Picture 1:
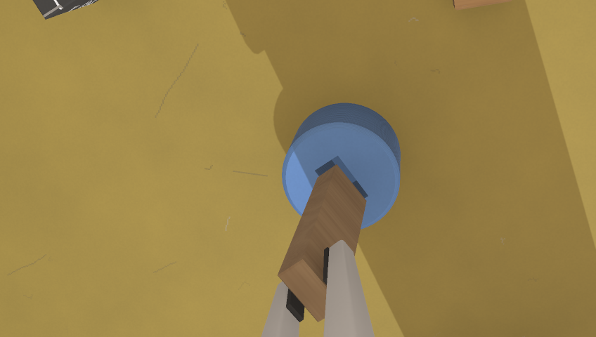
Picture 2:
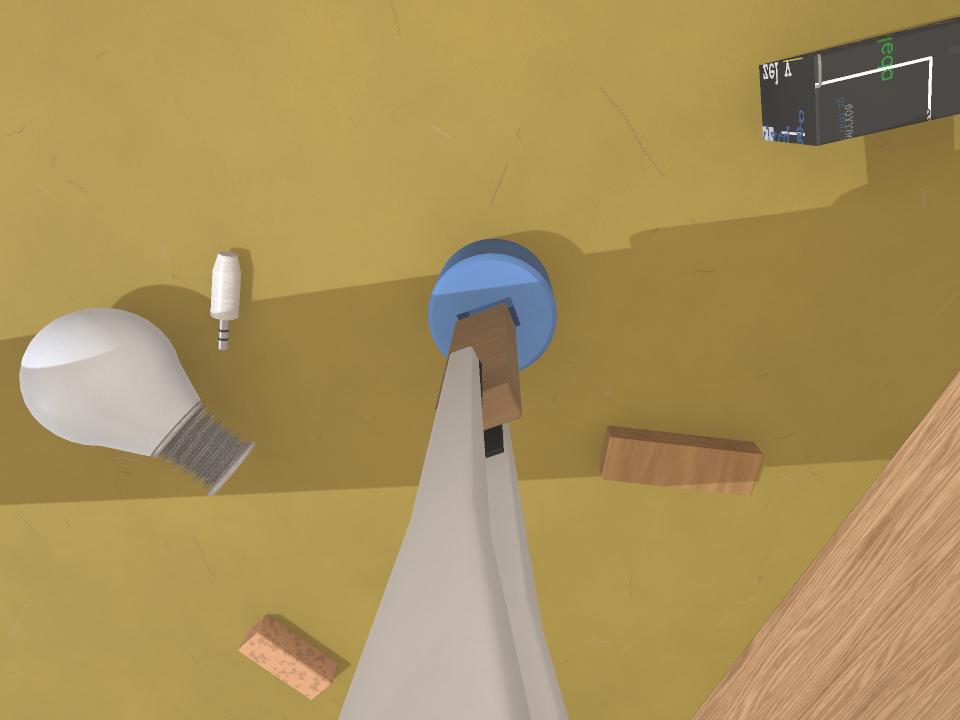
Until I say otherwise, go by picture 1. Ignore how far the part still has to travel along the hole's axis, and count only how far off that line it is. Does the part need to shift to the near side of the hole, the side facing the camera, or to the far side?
near

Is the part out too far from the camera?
Yes

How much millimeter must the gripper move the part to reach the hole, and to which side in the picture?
1 mm to the left

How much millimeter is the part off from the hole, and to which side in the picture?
1 mm to the right

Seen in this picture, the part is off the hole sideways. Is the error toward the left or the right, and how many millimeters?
Toward the right, 1 mm

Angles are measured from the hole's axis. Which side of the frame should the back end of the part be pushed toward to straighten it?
Right

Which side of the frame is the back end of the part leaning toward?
Left

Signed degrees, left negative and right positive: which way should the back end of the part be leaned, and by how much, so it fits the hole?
+2°

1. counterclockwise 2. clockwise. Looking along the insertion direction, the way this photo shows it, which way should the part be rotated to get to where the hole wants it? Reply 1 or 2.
2

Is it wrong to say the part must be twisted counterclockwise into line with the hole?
Yes
